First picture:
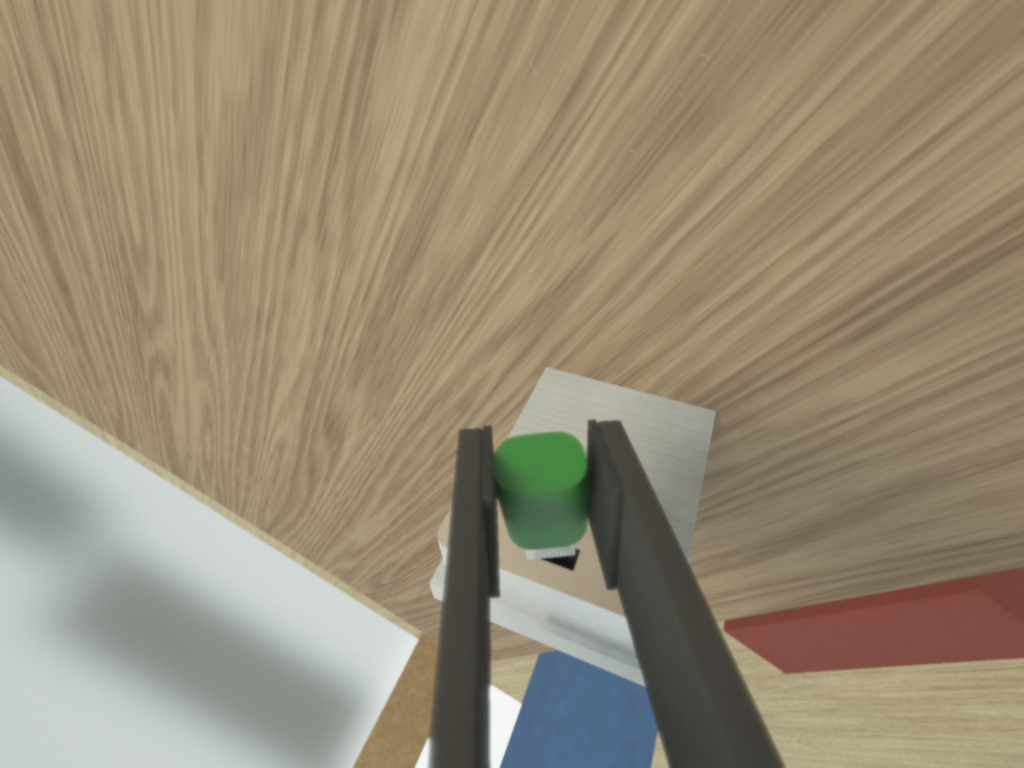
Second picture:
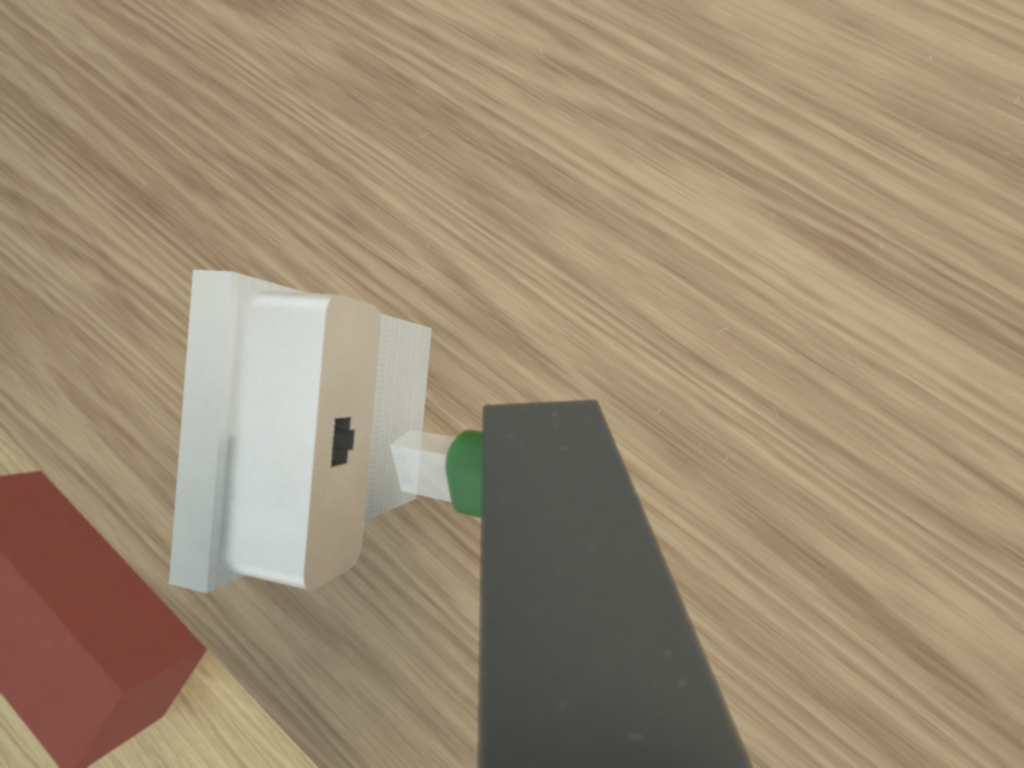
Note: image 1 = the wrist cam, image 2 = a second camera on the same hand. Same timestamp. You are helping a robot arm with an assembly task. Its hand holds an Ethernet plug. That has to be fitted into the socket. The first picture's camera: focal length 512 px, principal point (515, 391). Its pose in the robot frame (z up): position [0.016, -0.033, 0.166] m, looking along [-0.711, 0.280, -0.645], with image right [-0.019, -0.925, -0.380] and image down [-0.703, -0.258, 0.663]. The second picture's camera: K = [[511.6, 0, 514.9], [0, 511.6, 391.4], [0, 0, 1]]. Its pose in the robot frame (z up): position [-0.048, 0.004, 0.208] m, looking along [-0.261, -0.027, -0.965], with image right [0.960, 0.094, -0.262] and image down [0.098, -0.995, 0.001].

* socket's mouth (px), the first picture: (557, 553)
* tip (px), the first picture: (549, 543)
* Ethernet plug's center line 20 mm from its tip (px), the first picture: (545, 512)
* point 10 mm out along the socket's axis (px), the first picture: (558, 535)
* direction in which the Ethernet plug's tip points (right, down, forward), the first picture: [0.09, 0.57, 0.82]
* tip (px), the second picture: (404, 460)
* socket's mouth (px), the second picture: (341, 441)
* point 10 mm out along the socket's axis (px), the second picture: (377, 446)
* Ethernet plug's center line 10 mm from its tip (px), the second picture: (442, 467)
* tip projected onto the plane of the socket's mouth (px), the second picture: (316, 447)
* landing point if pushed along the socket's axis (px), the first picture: (547, 584)
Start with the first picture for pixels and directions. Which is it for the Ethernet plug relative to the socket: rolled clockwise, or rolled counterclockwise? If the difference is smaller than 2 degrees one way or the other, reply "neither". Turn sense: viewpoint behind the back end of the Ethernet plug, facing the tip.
counterclockwise
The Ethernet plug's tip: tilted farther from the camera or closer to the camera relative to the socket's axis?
farther
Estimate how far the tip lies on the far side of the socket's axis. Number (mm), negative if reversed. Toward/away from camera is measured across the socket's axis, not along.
-9.3
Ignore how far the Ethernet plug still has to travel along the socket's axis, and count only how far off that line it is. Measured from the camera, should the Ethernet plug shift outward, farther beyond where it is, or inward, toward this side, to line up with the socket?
Outward
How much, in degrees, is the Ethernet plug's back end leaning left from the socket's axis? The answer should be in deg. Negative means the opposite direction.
3
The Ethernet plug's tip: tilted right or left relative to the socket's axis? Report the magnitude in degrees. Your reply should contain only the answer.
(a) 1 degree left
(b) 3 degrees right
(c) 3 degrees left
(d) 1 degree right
b
